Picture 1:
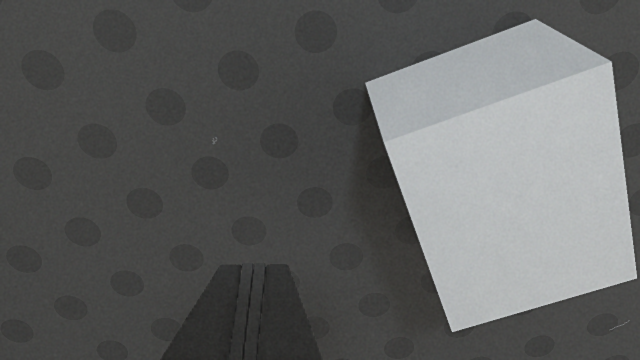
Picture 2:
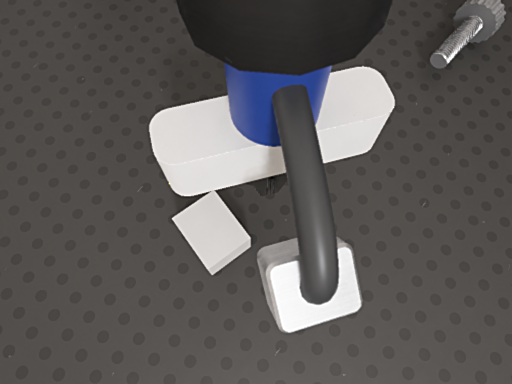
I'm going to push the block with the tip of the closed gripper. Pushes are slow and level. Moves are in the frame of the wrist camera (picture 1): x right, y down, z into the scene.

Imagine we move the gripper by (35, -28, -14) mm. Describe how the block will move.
It slides, and turns clockwise by about 35° (seen from above).

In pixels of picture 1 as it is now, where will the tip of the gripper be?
(446, 126)

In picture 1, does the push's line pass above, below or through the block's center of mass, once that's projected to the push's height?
Above it

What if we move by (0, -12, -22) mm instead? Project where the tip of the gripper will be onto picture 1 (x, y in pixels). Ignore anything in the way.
(237, 220)
